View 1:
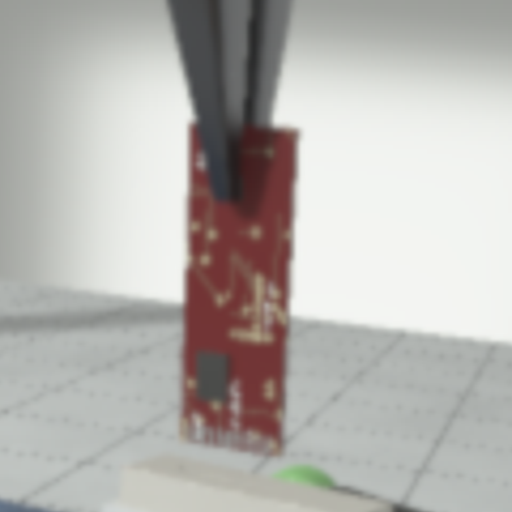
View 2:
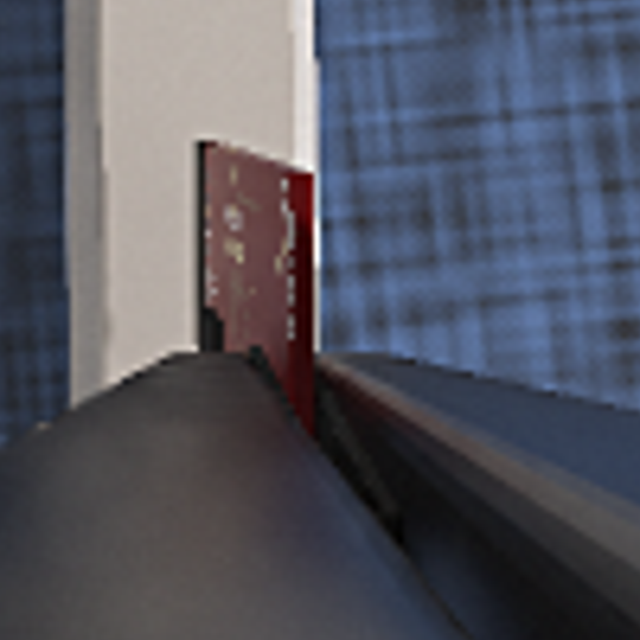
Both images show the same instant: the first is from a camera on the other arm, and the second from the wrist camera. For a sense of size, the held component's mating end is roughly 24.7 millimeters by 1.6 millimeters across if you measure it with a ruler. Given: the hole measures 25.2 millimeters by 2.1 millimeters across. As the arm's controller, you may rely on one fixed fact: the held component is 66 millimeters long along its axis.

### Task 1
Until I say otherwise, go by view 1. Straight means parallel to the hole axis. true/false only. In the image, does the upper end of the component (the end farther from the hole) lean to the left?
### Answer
true

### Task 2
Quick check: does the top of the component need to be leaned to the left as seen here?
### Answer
No.
